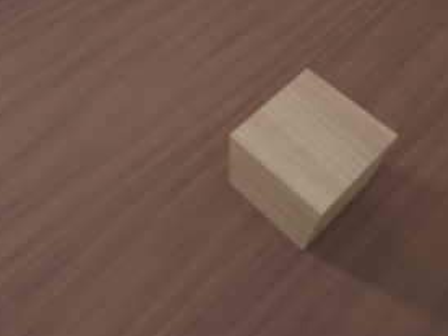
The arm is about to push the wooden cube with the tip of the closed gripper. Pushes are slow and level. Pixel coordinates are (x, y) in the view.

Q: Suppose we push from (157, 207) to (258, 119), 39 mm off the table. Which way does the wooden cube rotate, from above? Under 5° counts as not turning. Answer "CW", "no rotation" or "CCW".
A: CW
